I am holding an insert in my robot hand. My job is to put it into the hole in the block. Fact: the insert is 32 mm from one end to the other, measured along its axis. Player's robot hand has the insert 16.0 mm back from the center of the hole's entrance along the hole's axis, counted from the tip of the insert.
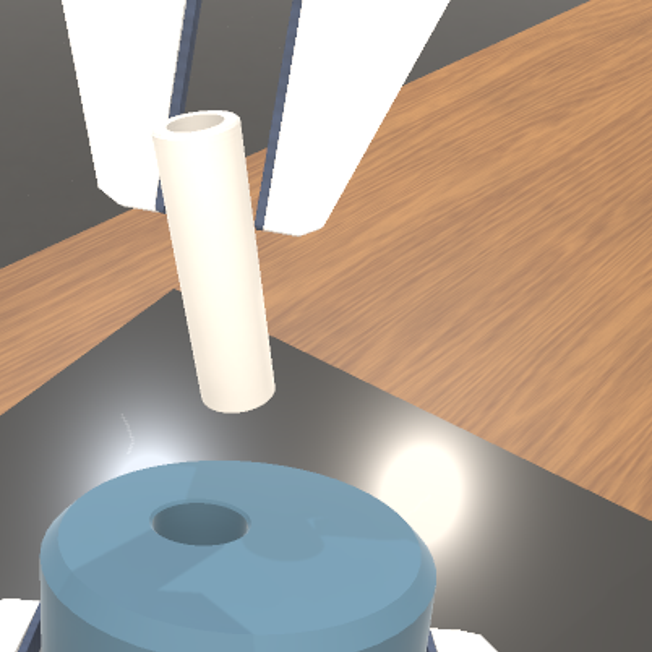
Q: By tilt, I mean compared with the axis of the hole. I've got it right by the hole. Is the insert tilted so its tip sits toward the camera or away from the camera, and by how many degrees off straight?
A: Tip away from the camera, 16°
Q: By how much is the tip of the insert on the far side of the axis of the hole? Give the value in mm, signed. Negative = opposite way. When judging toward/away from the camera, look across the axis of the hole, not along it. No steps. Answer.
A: 3
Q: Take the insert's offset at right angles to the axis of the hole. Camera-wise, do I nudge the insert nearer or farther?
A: nearer
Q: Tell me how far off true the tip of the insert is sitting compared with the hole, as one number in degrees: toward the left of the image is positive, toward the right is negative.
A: -11°
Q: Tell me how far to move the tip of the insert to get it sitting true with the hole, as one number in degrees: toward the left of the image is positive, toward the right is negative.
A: 11°
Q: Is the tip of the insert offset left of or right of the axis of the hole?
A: right
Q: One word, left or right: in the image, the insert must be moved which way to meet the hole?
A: left
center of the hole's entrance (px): [200, 520]
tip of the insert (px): [238, 391]
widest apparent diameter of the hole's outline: 95 px
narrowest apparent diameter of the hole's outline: 44 px
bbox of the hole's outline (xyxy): [152, 500, 247, 544]
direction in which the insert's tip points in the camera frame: [0.13, 0.83, 0.55]
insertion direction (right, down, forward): [-0.06, 0.95, 0.30]
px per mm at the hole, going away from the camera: 3.7
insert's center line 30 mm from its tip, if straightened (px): [254, 129]
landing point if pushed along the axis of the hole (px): [230, 512]
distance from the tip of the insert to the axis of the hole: 5 mm
